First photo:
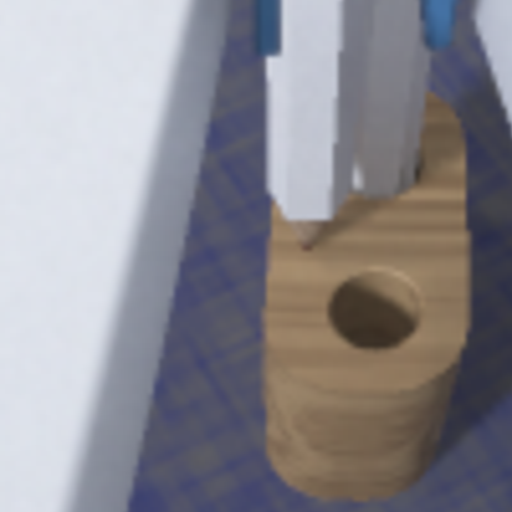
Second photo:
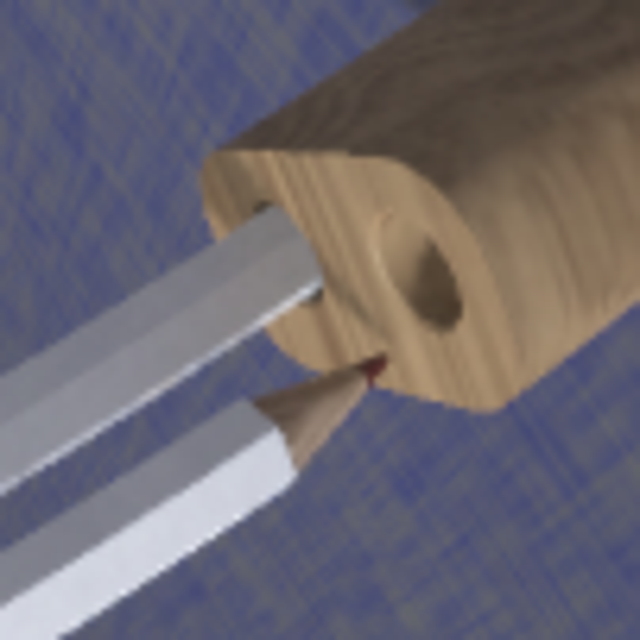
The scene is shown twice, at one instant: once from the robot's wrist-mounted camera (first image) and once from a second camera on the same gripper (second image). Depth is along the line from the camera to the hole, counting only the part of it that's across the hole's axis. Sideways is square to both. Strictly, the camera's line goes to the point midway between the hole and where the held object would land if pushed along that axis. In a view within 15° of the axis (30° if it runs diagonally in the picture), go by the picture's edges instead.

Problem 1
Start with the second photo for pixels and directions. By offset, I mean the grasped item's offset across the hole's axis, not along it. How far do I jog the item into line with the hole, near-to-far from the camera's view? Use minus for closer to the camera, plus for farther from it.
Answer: -10.8 mm

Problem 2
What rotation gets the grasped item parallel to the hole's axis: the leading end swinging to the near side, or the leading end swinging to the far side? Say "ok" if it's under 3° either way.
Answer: ok

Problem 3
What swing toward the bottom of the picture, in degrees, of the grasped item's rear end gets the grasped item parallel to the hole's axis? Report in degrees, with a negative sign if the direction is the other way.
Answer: 0.0

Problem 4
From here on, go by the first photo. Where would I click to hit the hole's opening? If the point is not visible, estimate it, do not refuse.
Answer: [376, 308]

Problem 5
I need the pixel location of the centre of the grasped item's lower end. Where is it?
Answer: [307, 246]

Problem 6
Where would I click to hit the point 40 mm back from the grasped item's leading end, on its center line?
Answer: [314, 69]

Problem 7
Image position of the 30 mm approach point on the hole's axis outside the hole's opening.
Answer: [391, 189]

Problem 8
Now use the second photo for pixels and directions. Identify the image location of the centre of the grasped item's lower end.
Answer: [387, 357]

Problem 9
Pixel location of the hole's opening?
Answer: [415, 273]

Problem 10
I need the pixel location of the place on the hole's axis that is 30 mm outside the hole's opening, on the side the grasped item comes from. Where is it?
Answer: [137, 461]

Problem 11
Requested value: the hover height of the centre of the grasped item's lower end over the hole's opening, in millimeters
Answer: 1.2 mm

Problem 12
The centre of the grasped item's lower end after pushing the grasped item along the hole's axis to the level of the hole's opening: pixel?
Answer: [397, 350]

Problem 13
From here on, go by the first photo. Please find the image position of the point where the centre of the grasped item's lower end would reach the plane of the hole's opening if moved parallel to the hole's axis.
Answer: [307, 251]

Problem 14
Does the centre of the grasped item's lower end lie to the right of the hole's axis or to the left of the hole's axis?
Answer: left

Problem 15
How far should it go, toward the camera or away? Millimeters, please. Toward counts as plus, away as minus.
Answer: +7.6 mm

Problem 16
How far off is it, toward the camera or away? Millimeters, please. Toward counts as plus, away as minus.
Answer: -7.6 mm
